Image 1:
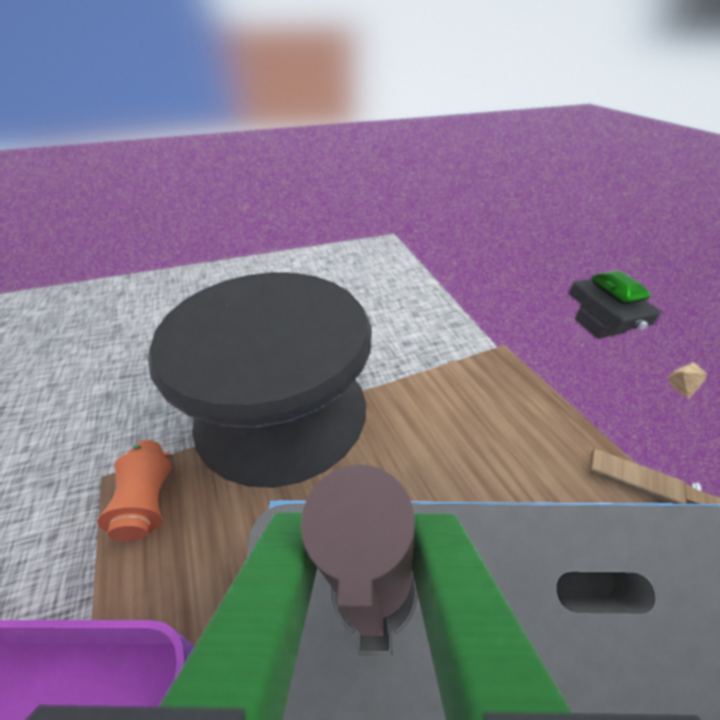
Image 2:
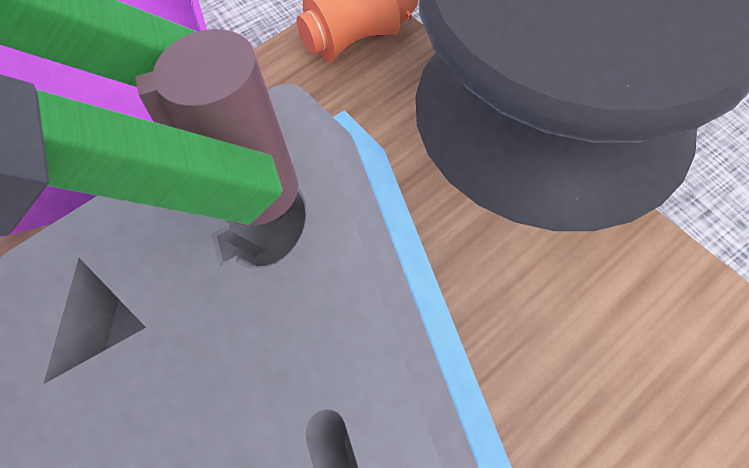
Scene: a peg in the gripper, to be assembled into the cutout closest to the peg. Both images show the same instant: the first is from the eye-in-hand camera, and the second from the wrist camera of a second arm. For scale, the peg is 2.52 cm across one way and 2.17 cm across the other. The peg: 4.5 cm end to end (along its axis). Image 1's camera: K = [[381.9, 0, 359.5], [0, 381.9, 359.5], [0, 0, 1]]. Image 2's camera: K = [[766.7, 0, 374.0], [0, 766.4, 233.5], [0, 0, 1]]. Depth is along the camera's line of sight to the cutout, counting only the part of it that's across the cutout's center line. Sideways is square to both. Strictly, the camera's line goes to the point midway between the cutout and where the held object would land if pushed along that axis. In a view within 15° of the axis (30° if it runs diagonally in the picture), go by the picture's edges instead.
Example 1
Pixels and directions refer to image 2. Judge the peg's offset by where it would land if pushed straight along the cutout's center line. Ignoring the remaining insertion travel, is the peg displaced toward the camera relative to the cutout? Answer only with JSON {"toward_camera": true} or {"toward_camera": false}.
{"toward_camera": true}
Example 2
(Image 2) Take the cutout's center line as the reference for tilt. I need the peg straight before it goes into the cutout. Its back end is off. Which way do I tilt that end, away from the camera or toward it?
Away from the camera.
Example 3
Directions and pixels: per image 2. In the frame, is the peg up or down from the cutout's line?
It's up from the line in the frame.
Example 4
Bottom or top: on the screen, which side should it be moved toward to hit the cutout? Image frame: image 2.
bottom
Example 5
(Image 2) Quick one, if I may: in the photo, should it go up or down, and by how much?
Down, 6 mm
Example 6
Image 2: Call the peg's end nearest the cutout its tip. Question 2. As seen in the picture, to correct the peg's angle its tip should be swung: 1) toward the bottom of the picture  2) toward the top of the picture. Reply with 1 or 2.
2
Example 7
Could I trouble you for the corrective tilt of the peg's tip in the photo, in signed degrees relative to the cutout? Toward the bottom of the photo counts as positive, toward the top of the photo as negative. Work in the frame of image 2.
-20°
